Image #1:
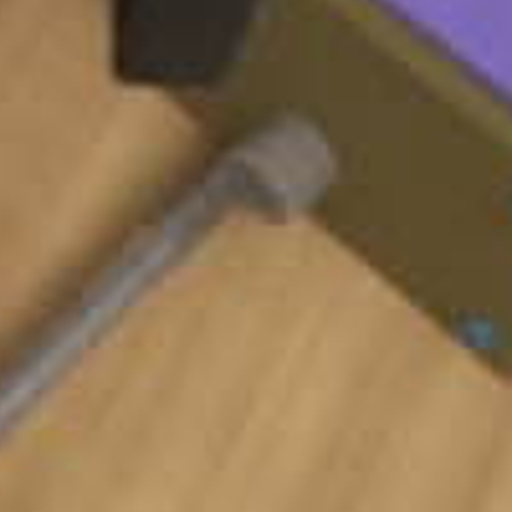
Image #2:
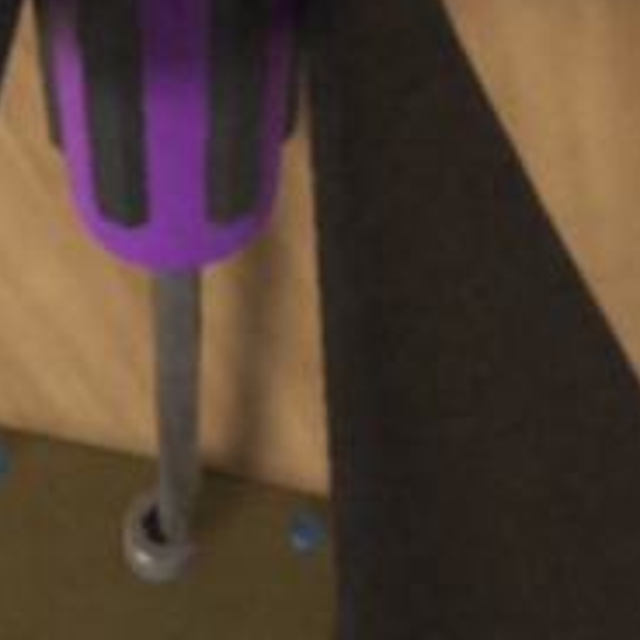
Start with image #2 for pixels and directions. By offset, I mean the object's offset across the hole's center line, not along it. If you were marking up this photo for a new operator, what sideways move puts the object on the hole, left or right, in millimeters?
Left, 2.4 mm
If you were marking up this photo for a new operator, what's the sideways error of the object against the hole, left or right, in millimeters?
Right, 2.4 mm
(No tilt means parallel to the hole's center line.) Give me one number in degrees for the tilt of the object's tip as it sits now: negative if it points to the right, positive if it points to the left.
-3°
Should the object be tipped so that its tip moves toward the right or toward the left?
Its tip should move toward the left.
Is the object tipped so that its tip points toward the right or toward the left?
Its tip points toward the right.
